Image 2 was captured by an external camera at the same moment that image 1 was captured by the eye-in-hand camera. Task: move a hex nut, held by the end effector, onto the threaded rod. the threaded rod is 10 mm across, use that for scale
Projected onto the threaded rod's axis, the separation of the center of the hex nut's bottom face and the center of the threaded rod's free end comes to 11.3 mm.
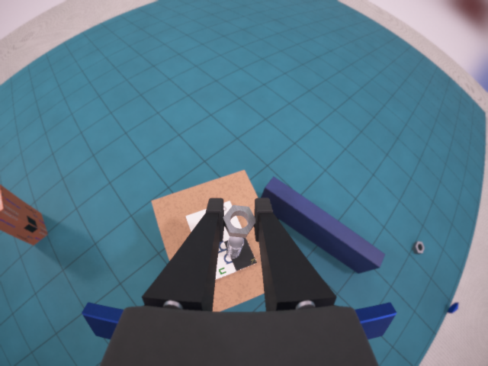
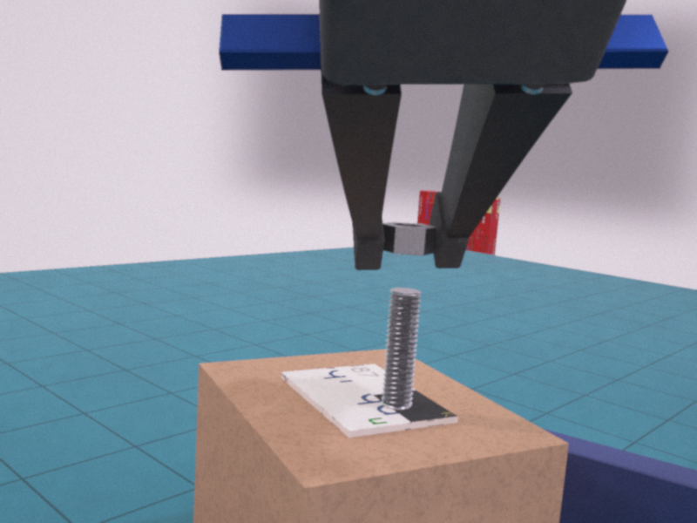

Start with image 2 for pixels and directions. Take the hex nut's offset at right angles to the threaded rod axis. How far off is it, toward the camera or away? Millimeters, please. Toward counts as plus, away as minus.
-7.6 mm

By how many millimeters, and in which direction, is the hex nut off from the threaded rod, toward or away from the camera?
7.6 mm away from the camera
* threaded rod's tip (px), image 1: [236, 241]
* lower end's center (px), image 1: [238, 223]
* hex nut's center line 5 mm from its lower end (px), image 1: [239, 221]
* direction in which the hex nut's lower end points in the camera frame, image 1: [-0.08, 0.47, 0.88]
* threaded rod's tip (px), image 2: [405, 290]
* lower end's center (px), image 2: [407, 251]
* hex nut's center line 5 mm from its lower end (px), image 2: [408, 236]
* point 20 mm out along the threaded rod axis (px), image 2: [410, 227]
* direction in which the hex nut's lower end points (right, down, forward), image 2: [-0.07, 0.99, 0.15]
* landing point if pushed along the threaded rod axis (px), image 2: [404, 286]
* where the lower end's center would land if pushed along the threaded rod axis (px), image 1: [237, 229]

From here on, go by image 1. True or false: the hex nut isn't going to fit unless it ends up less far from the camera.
True
